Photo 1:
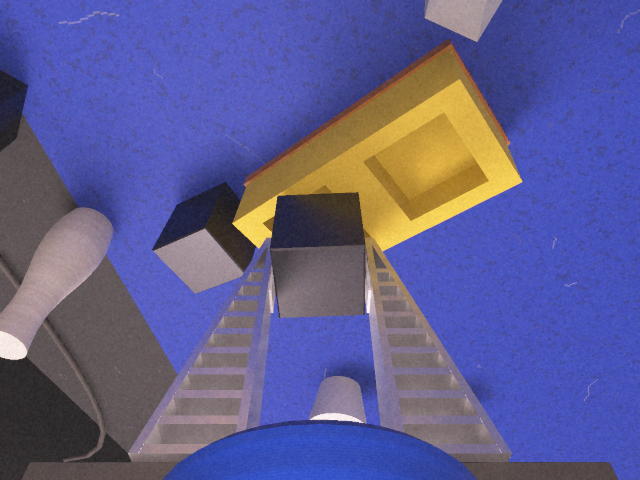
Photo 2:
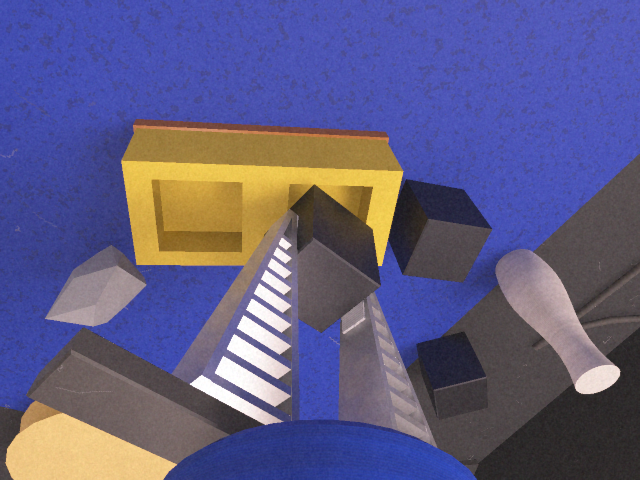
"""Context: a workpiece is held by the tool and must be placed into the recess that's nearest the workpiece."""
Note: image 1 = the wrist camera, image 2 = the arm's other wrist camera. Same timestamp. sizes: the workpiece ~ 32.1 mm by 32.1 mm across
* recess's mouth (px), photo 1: [318, 231]
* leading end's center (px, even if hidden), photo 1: [319, 226]
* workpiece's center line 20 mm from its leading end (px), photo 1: [319, 255]
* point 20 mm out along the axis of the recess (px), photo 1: [313, 263]
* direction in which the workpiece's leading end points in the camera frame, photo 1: [0.00, -0.57, 0.82]
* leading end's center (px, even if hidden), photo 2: [318, 230]
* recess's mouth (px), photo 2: [327, 220]
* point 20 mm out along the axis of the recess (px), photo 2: [334, 249]
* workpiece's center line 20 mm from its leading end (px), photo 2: [317, 260]
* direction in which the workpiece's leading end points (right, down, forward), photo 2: [0.00, -0.58, 0.81]
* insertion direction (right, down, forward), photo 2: [-0.12, -0.58, 0.80]
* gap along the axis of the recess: 3 mm
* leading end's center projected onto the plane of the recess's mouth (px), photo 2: [317, 226]
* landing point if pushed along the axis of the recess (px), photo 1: [320, 222]
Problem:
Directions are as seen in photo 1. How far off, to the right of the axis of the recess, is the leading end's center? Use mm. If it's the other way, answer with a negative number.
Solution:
0
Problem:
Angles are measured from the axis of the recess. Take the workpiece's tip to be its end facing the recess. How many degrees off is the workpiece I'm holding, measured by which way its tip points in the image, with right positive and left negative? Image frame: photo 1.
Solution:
-5°
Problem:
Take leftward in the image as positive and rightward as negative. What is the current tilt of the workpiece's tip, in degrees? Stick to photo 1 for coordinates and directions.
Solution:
5°
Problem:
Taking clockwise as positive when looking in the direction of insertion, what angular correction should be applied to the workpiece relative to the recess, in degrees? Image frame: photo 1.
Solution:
-35°
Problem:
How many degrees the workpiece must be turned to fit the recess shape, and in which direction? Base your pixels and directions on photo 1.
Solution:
35° counterclockwise
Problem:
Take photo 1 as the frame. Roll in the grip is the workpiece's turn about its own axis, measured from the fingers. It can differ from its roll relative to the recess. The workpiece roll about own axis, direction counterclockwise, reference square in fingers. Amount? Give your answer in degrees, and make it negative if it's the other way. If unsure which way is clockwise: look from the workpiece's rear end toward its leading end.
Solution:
3
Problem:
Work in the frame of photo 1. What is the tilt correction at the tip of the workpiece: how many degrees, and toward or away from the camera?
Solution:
6° toward the camera
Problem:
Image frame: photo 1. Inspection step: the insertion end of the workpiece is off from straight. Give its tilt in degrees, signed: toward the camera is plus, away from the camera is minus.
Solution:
-6°
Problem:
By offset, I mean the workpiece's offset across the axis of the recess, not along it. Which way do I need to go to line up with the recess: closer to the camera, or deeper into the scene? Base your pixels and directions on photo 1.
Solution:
Deeper into the scene.
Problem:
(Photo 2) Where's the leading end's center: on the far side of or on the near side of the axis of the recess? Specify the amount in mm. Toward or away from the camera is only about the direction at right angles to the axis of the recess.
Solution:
2 mm to the far side
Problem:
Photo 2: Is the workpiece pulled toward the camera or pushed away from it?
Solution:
pushed
